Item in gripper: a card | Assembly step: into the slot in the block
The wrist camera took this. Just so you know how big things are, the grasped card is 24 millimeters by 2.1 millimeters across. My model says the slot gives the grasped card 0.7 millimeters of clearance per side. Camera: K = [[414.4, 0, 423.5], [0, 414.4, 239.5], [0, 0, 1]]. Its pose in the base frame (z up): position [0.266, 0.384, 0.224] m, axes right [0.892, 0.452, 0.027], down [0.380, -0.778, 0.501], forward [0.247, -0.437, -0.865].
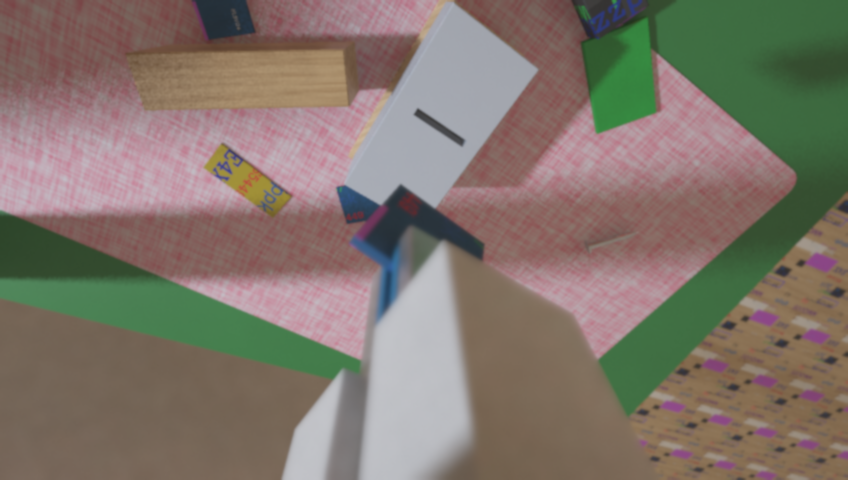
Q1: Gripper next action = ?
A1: Swing the card's back end 12° right and 7° down in the image, pivoting on its leading end. Move the card 5 mm right and 3 mm down in the image. Then slide it straight in.

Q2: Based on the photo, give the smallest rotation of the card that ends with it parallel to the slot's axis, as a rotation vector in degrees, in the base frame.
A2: [1, 14, 0]

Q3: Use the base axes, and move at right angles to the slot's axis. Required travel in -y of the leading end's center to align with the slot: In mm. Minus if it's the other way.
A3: 0
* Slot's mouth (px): (440, 128)
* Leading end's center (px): (440, 217)
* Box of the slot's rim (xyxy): [413, 107, 467, 147]
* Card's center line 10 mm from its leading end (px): (433, 232)
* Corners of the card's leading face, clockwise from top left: (400, 183), (484, 243), (479, 249), (395, 190)
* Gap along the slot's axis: 89 mm
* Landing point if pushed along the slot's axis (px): (427, 120)
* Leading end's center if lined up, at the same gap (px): (463, 228)
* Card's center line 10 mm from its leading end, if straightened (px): (443, 238)
